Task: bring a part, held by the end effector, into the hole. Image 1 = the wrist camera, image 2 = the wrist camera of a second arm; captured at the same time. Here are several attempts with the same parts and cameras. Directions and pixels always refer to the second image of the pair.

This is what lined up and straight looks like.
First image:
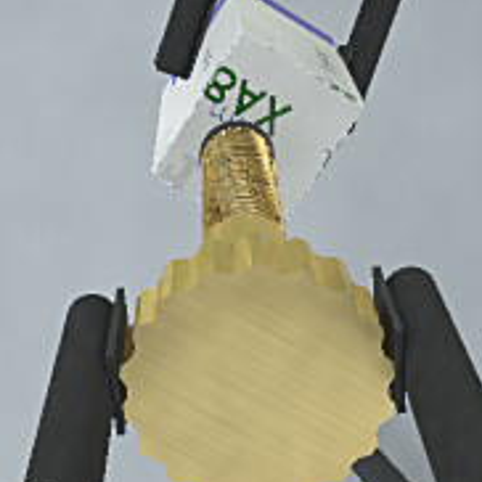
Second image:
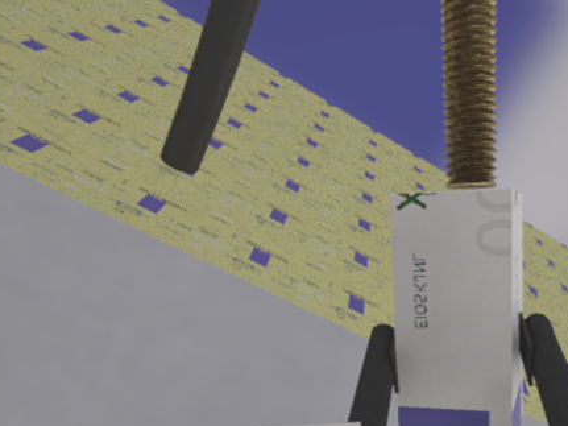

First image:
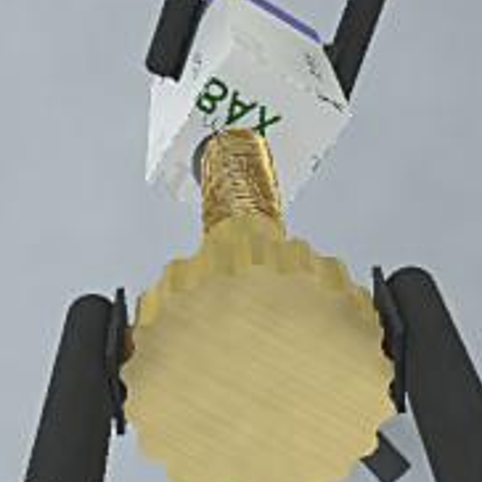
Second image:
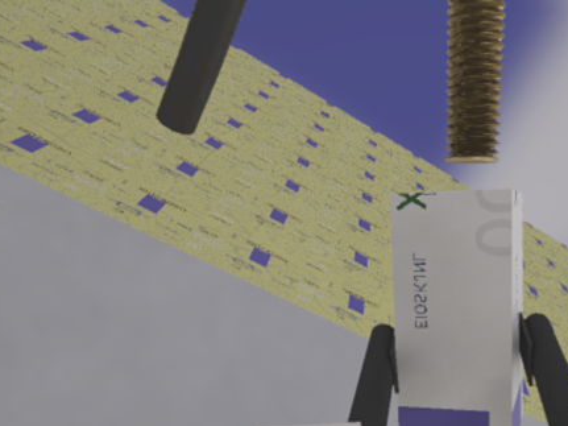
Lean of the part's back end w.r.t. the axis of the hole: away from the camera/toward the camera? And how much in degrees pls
3° toward
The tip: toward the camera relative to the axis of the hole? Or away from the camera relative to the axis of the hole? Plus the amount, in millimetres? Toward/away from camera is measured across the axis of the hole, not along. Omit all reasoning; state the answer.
3.7 mm toward
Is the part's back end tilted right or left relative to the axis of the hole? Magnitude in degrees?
3° right
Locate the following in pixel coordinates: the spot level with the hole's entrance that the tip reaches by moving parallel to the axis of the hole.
(472, 193)

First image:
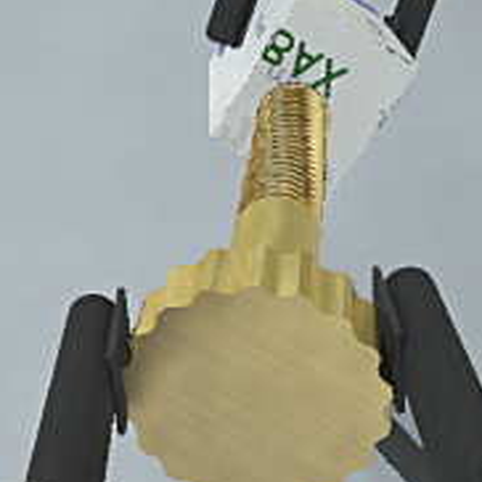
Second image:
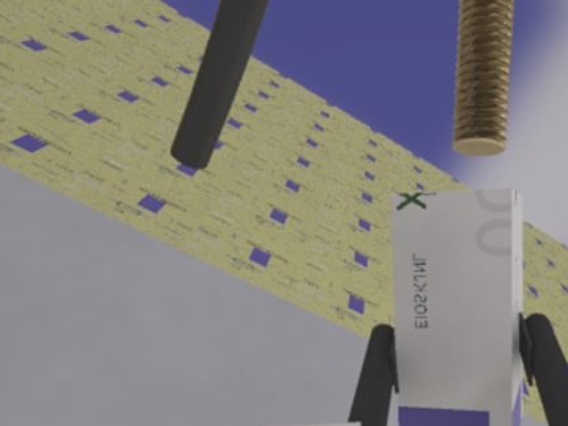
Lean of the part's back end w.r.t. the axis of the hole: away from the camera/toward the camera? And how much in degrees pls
9° away
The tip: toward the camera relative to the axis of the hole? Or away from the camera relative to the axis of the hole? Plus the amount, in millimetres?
2.6 mm toward
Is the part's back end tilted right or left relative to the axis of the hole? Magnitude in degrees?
4° right
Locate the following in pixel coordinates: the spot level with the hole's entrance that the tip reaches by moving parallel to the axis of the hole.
(479, 193)
